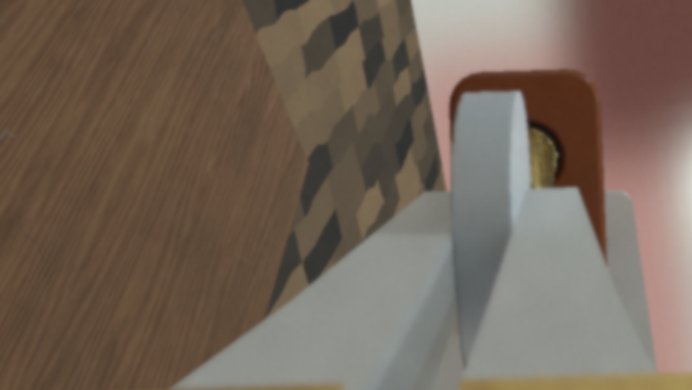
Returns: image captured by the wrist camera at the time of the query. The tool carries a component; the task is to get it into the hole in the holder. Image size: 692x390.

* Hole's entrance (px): (527, 158)
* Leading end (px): (524, 157)
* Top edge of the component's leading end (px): (524, 127)
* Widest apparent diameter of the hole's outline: 73 px
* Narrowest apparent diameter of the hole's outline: 72 px
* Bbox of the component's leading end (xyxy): [493, 127, 555, 187]
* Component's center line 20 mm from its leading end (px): (512, 194)
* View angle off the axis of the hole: 2.5°
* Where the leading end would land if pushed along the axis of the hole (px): (524, 157)
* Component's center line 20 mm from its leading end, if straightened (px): (522, 164)

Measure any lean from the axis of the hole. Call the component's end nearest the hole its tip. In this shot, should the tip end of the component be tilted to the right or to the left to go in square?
It should be tilted to the left.

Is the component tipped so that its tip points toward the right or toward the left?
Its tip points toward the right.

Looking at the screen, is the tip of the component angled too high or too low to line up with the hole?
Too high

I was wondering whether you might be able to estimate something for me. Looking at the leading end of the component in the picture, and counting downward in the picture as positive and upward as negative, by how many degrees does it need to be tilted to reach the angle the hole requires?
+11.7°
